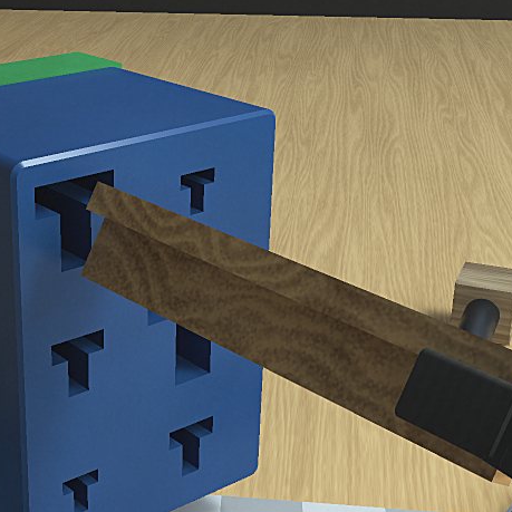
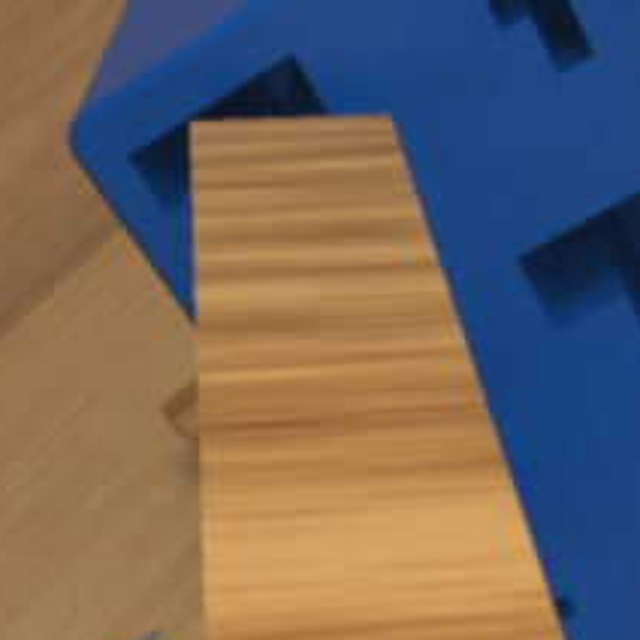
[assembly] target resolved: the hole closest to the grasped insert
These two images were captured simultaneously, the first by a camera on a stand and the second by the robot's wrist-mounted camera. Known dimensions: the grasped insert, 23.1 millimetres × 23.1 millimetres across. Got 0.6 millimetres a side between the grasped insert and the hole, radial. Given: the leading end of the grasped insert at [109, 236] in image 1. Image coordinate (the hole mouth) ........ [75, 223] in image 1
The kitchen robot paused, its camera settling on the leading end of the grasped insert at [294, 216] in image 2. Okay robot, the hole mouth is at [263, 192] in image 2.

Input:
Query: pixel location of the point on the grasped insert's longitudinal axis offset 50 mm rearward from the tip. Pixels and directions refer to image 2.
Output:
[328, 421]
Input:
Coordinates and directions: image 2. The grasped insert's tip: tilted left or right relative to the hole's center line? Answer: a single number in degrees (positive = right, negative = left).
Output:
-6
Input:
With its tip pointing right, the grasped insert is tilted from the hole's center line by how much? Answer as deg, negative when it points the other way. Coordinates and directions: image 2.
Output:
-6
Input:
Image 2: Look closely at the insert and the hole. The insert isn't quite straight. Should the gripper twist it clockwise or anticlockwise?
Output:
anticlockwise
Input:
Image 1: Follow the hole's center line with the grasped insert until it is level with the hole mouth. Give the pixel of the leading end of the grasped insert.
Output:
[88, 227]
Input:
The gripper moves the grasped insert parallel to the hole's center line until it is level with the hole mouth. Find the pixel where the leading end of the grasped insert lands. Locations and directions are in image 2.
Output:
[297, 188]
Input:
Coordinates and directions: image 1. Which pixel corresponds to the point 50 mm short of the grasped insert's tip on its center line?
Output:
[261, 306]
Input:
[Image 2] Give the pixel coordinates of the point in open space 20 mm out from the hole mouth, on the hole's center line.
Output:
[252, 259]
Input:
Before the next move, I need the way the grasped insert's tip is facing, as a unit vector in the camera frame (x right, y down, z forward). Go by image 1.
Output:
[-0.65, -0.32, 0.69]
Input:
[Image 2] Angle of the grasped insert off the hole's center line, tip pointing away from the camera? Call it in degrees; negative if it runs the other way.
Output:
1
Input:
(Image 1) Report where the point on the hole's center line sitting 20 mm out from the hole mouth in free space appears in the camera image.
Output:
[123, 246]
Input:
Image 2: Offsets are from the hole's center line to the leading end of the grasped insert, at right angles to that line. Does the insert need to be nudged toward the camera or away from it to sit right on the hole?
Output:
Away from it
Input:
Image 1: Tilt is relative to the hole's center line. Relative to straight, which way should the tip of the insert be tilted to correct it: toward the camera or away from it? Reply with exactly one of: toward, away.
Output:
away
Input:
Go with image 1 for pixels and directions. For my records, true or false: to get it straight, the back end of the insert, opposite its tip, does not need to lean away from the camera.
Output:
True
